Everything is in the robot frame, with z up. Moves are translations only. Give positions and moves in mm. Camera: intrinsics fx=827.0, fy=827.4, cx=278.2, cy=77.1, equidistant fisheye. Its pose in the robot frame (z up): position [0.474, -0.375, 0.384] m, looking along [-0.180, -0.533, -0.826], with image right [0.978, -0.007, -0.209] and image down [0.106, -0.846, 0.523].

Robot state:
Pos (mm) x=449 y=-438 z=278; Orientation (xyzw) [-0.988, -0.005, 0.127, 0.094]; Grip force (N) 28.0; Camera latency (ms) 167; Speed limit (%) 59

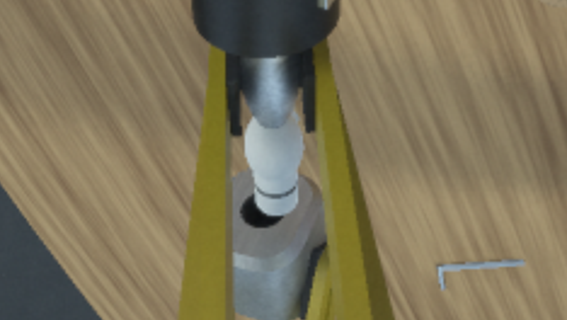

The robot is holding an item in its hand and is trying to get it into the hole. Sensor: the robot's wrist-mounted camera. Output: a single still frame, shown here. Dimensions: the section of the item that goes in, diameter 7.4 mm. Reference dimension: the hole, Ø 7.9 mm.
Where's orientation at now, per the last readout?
[-0.988, -0.005, 0.127, 0.094]

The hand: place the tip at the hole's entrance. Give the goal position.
x=446 y=-444 z=274
